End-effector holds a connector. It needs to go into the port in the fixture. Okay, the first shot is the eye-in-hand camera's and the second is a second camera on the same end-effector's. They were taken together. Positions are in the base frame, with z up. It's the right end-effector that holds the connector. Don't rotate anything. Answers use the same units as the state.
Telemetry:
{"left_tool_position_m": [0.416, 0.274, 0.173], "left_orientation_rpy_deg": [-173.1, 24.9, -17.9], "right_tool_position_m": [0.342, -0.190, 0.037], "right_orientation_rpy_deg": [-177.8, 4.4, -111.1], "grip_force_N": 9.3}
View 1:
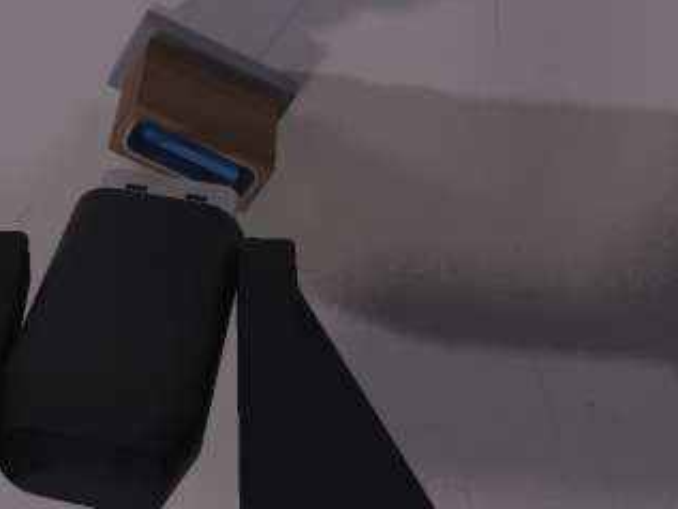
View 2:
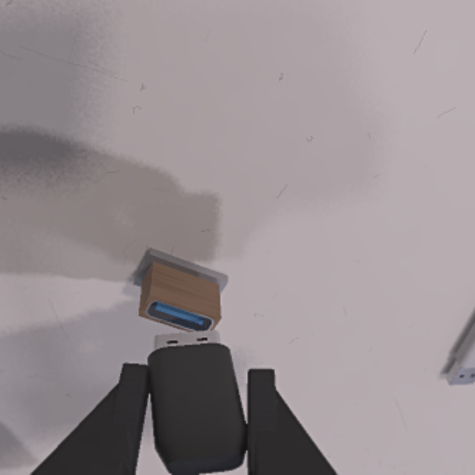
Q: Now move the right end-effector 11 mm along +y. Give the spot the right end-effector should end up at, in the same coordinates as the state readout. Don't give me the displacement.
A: [0.342, -0.179, 0.037]
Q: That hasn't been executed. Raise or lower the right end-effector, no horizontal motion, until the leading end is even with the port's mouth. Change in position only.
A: [0.000, 0.000, -0.007]
